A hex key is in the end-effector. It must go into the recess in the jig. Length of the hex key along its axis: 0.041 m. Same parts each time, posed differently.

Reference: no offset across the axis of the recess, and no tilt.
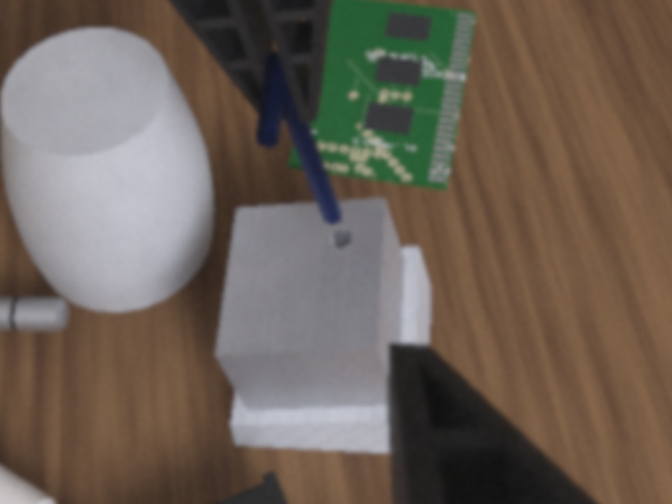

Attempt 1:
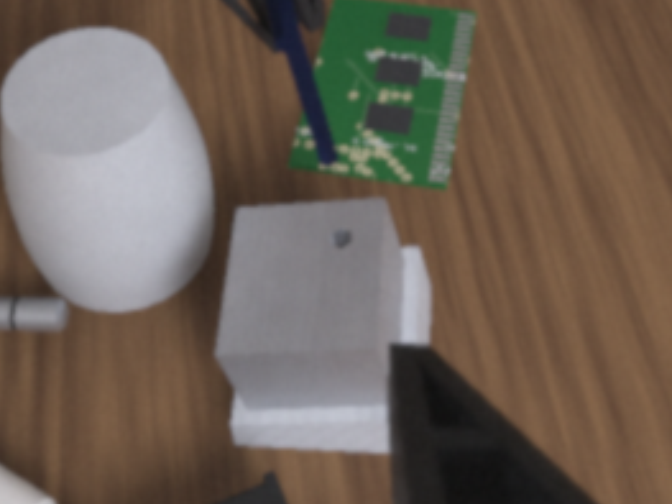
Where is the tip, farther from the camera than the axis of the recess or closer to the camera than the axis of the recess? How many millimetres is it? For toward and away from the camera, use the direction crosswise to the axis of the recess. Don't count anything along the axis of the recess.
1.2 mm closer
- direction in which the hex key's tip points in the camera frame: [0.20, 0.70, 0.69]

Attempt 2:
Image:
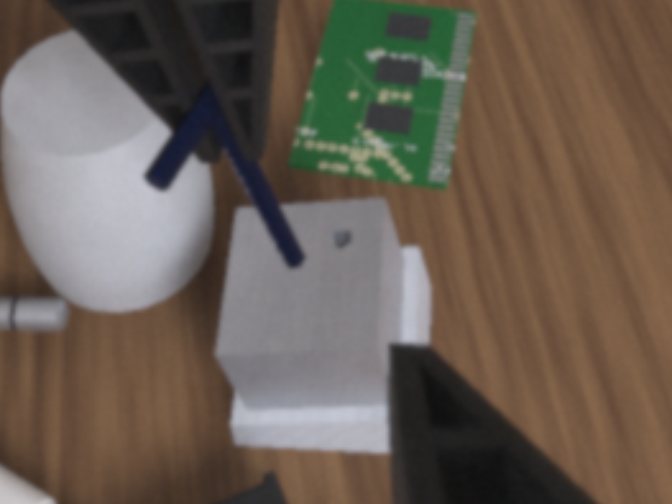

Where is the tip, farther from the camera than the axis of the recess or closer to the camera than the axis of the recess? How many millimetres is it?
18.4 mm closer
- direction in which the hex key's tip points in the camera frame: [0.25, 0.64, 0.72]

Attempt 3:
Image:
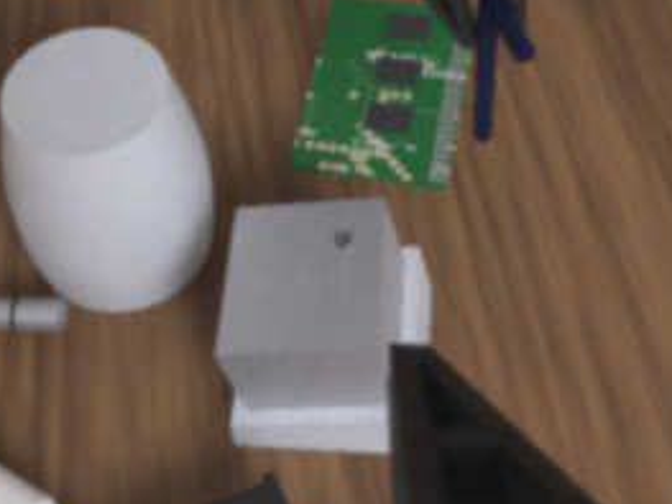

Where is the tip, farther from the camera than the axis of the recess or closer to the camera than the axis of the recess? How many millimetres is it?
13.0 mm farther
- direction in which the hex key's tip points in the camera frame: [0.06, 0.62, 0.78]

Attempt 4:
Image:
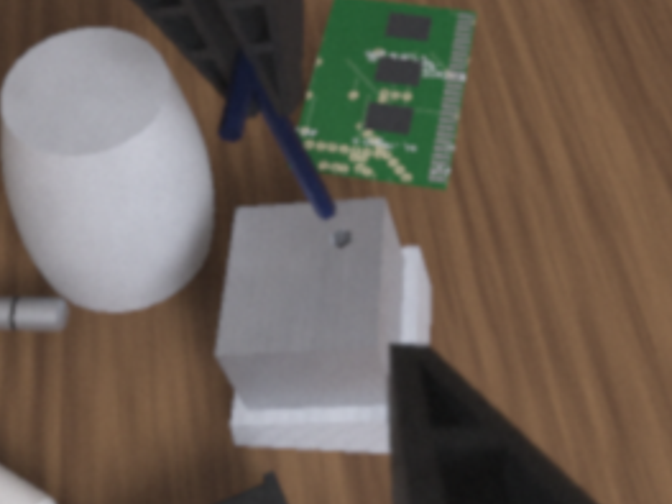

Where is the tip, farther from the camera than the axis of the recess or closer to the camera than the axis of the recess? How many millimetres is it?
1.7 mm closer
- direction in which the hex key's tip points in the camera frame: [0.30, 0.65, 0.70]

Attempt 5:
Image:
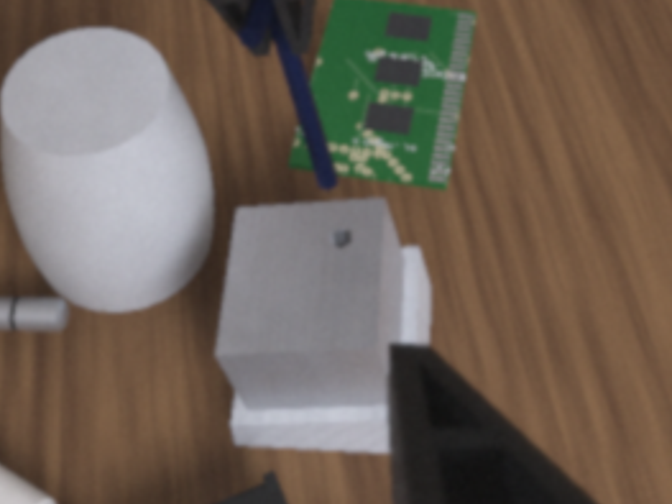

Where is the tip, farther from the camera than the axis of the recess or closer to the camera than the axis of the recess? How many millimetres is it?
0.4 mm closer
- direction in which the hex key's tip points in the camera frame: [0.23, 0.81, 0.55]

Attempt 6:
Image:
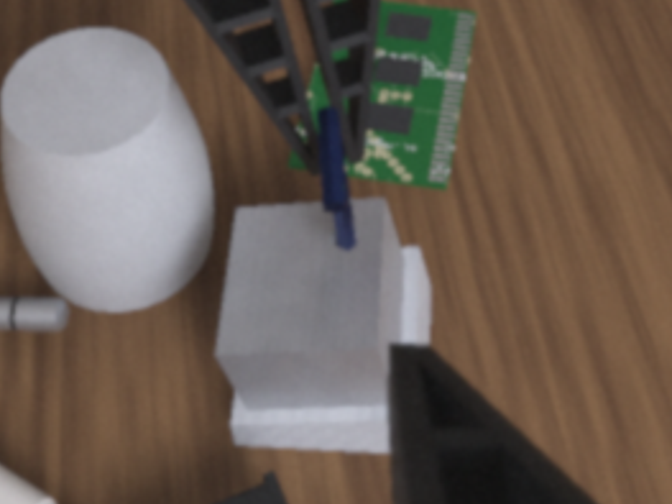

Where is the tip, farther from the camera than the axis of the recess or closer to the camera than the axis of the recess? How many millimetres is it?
4.3 mm closer
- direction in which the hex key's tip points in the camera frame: [0.08, 0.56, 0.82]
